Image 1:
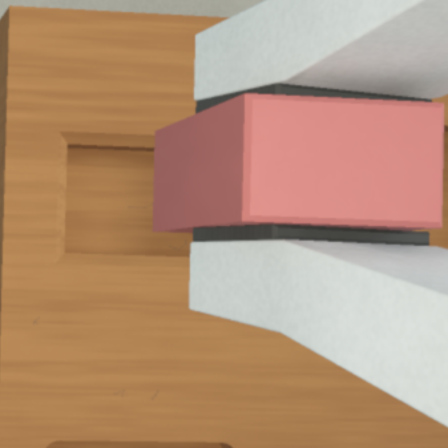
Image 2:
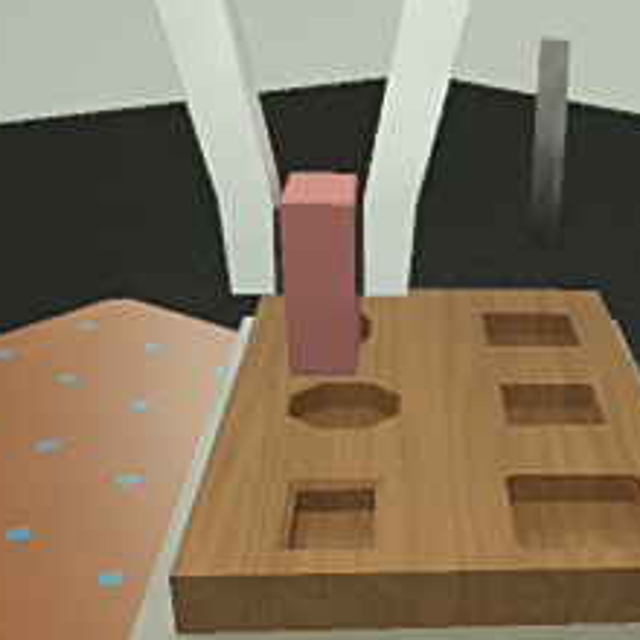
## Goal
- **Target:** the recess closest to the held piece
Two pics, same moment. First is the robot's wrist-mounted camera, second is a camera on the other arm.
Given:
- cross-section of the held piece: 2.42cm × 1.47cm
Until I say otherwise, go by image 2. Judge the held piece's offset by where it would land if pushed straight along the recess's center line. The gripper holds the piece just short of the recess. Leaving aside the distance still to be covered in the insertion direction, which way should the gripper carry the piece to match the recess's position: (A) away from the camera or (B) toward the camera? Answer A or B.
B
